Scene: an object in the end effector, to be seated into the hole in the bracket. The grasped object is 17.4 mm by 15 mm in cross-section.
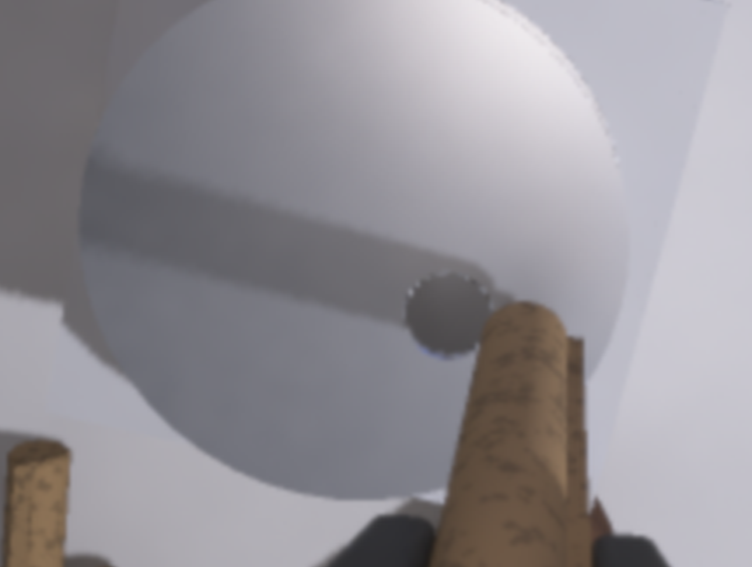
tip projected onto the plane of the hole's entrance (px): x=527, y=318
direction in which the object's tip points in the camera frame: [-0.01, -0.19, 0.98]
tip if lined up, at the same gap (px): x=440, y=339
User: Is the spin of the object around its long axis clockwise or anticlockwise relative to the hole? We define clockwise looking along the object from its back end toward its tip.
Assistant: anticlockwise
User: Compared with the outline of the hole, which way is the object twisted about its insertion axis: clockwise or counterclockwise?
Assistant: It's twisted counterclockwise.
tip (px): x=524, y=341
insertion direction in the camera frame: [-0.01, -0.19, 0.98]
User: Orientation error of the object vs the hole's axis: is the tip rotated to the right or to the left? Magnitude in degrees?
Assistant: 0 deg
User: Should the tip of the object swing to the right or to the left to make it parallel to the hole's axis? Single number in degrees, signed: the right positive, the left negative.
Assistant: 0
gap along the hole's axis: 13.0 mm
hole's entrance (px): x=448, y=316
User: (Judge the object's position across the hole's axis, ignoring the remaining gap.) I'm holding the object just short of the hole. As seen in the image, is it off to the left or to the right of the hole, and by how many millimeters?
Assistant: To the right, 14.1 mm
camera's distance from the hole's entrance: 22.3 cm
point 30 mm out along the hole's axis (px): x=429, y=373
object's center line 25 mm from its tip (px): x=518, y=394
